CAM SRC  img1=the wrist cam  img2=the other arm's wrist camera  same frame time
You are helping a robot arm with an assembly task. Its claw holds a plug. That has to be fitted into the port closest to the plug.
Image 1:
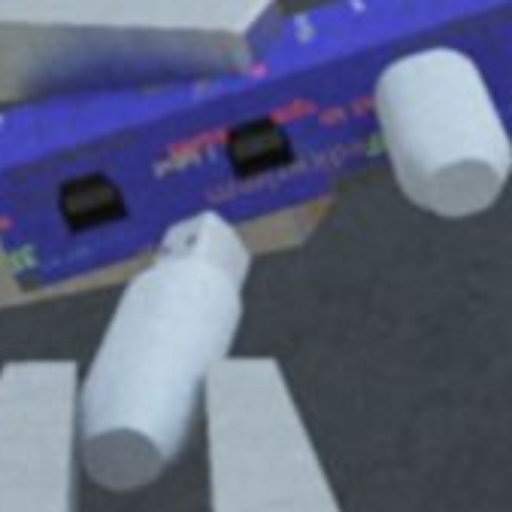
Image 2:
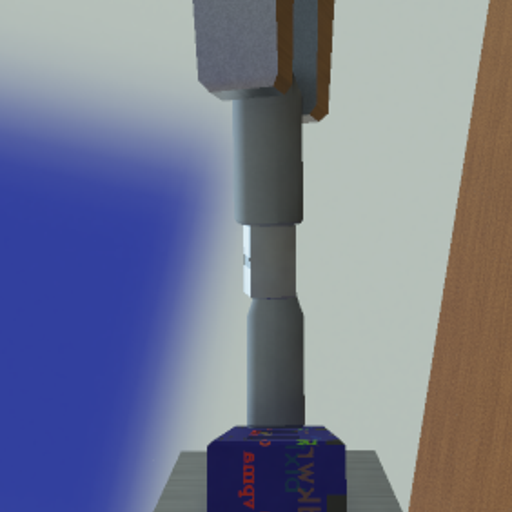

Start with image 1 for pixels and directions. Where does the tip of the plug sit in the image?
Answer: x=206, y=244
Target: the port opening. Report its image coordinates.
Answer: x=257, y=147
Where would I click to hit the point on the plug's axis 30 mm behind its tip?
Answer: x=143, y=404
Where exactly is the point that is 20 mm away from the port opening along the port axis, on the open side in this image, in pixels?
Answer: x=268, y=221
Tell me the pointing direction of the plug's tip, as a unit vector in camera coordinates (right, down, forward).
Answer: [0.23, -0.34, 0.91]
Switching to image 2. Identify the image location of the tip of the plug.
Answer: x=269, y=294
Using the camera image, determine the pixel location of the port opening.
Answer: x=274, y=432
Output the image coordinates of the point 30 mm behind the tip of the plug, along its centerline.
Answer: x=266, y=112
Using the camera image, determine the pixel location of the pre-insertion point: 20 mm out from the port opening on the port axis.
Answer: x=274, y=310
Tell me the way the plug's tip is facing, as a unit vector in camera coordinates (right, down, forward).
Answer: [0.01, 1.00, 0.04]
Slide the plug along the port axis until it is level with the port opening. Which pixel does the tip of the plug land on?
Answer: x=269, y=433
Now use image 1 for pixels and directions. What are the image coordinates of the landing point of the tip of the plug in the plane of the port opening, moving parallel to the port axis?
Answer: x=200, y=160
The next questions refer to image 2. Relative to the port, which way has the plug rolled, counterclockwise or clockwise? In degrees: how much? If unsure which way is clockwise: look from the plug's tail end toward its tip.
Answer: counterclockwise, 12 degrees
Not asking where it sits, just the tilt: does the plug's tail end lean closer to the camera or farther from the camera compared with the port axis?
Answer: closer
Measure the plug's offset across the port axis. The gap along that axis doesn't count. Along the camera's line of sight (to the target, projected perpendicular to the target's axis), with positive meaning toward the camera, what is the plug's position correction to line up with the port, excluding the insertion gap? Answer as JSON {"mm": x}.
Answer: {"mm": -7.5}
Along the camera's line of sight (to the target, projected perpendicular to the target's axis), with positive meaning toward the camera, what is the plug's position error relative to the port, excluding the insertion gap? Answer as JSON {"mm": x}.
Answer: {"mm": 7.5}
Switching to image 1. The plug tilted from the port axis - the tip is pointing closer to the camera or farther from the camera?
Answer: closer
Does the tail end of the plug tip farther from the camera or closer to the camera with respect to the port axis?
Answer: farther
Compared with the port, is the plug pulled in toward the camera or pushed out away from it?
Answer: Pushed out
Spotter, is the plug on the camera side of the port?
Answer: No
